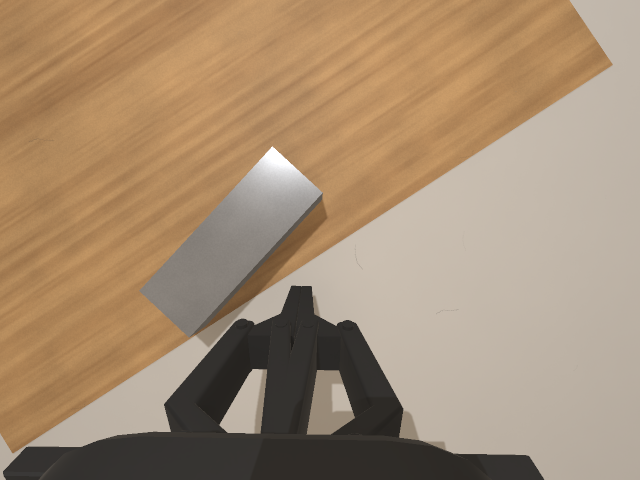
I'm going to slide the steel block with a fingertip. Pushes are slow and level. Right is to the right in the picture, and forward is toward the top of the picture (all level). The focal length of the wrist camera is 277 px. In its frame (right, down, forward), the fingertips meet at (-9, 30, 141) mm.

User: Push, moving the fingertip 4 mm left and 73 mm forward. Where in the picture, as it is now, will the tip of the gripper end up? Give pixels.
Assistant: (294, 157)

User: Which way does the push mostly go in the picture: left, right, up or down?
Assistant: up

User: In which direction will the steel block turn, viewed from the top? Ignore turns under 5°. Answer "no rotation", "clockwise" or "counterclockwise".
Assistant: counterclockwise
